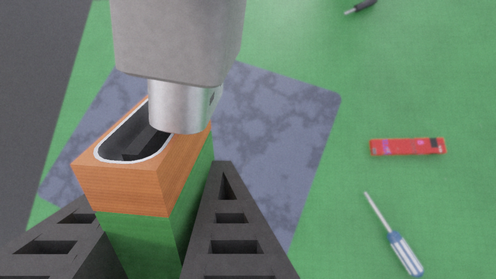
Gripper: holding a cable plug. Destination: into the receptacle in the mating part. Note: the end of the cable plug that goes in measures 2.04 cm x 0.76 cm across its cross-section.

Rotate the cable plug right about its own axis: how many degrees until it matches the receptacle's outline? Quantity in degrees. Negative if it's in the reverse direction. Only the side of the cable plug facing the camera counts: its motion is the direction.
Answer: -3
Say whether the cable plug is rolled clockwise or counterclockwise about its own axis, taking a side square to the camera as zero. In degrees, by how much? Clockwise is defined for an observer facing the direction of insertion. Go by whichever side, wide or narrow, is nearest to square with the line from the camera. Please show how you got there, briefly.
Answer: Across its tip, its midline runs from [168, 101] to [215, 109]
Square to the camera, that would run from [167, 103] to [215, 107]
So it's rolled about 13° clockwise
=> Clockwise, 13°
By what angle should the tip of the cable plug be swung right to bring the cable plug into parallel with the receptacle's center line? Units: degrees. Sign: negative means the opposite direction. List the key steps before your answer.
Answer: Tip at [192, 105]
10 mm back along its center line: [195, 40]
If it were straight, that would be at [182, 40]
The difference has a component of 12.6 px right
At about 7.17 px/mm, that's 12.6 / 7.17 = 1.8 mm
Its tail end leans asin(1.8 / 10) = 10° that way, so its tip points left
=> 10
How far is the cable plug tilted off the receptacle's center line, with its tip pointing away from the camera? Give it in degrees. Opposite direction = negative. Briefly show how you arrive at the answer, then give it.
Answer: Tip at [192, 105]
10 mm back along its center line: [195, 40]
If it were straight, that would be at [182, 40]
The difference has a component of 0.4 px away from the camera
At about 1.77 px/mm, that's 0.4 / 1.77 = 0.2 mm
Its tail end leans asin(0.2 / 10) = 1° that way, so its tip points toward the camera
=> -1
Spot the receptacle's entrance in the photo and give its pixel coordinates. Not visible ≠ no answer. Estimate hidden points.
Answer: [154, 119]
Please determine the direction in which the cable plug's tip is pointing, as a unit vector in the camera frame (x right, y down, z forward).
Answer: [-0.15, 0.87, 0.48]
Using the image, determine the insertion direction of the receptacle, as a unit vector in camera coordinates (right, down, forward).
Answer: [0.01, 0.84, 0.55]
